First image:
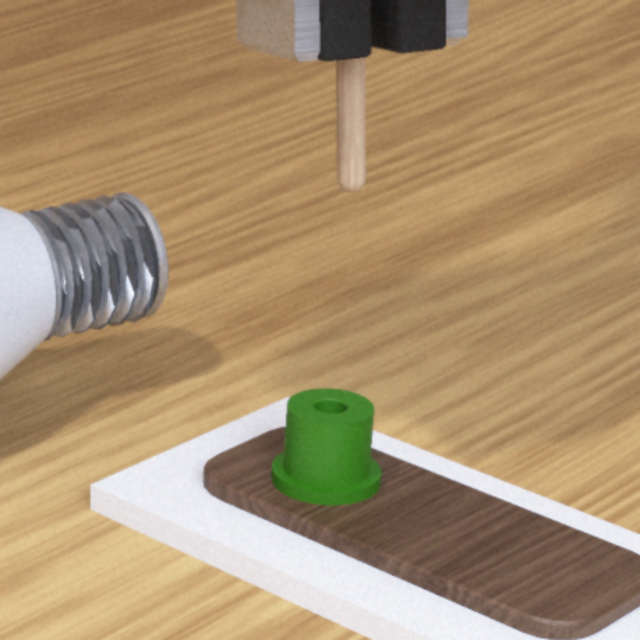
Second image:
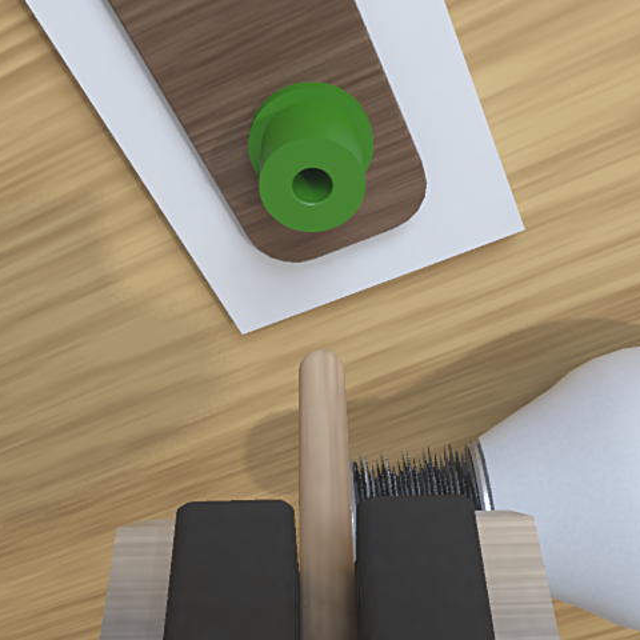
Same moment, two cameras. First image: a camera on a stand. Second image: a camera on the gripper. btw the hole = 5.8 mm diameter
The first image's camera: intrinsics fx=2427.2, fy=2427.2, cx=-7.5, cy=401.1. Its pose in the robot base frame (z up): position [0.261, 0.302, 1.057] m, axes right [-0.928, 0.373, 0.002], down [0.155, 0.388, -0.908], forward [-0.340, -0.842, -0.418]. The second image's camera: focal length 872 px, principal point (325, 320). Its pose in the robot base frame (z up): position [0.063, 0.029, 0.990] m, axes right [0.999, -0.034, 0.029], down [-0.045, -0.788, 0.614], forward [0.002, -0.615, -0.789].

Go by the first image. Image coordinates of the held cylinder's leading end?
(351, 192)
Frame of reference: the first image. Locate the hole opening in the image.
(330, 406)
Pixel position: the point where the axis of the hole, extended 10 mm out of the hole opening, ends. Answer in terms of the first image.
(334, 353)
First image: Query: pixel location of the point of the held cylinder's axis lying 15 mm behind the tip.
(350, 102)
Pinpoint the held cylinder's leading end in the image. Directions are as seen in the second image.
(321, 355)
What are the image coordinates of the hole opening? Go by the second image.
(312, 186)
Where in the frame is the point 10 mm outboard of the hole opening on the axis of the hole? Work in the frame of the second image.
(313, 223)
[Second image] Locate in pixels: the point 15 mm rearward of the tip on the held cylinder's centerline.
(324, 478)
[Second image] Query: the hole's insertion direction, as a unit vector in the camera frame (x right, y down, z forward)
[-0.03, -0.61, 0.79]
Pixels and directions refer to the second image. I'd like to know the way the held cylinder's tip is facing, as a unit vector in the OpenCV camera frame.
[-0.02, -0.73, 0.68]
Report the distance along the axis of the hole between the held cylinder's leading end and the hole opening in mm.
40 mm
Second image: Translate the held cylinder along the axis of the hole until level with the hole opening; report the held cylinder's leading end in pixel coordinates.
(313, 169)
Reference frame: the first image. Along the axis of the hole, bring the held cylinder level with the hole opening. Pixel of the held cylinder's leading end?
(336, 412)
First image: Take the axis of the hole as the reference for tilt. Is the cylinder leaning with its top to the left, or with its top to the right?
Top to the left
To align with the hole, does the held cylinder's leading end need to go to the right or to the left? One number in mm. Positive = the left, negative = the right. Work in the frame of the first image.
1
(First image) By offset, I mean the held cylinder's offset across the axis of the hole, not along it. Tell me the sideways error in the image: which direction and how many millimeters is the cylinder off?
Right, 1 mm
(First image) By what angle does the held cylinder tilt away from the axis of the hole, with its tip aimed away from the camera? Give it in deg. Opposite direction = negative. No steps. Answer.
-8
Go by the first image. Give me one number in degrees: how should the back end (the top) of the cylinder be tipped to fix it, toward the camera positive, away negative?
+8°
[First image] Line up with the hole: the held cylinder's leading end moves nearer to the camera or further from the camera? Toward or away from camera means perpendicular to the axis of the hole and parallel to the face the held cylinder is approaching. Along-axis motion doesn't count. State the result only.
Further
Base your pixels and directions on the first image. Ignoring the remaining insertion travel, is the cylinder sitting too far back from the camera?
No.
